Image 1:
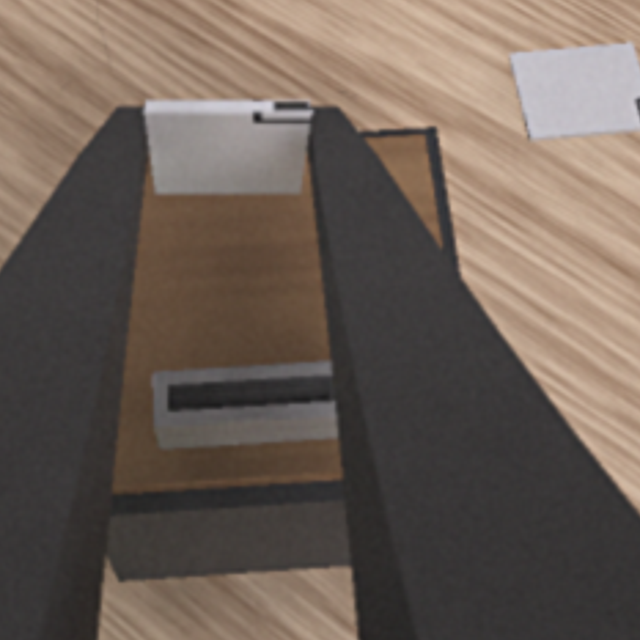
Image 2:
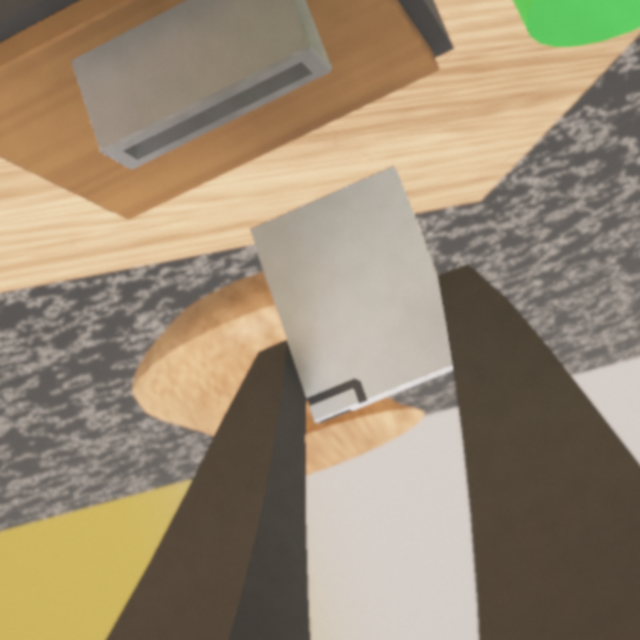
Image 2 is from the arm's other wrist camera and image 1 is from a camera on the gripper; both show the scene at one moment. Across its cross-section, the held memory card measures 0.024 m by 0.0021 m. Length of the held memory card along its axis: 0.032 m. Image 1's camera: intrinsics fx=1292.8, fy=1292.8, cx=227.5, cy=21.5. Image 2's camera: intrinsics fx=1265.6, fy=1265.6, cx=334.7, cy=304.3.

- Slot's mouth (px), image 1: (251, 393)
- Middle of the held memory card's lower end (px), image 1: (228, 187)
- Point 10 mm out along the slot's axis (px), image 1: (252, 374)
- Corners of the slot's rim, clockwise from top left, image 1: (167, 384), (334, 374), (336, 401), (168, 412)
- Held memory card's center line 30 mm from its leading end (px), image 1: (227, 112)
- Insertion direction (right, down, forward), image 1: [0.00, 0.52, 0.85]
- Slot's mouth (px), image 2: (217, 112)
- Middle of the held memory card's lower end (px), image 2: (322, 198)
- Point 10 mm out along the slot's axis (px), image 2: (241, 180)
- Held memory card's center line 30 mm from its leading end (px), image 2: (388, 379)
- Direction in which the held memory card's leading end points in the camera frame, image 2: [-0.32, -0.89, 0.32]
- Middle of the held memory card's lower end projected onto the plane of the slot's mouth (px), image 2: (313, 175)
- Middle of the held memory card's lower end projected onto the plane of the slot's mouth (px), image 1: (228, 197)
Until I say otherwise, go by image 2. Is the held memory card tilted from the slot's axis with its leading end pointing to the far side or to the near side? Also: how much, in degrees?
Far side, 2.9°
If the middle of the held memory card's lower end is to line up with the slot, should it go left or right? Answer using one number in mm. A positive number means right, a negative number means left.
-9.6
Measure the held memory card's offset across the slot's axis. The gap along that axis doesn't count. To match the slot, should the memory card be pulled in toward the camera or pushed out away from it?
Pulled in
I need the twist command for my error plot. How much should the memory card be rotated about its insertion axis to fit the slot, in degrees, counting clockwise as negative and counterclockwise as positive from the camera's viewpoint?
3.6°
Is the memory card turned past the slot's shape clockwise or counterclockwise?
clockwise
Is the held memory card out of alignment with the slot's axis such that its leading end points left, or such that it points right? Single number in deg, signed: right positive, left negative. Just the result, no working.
0.6
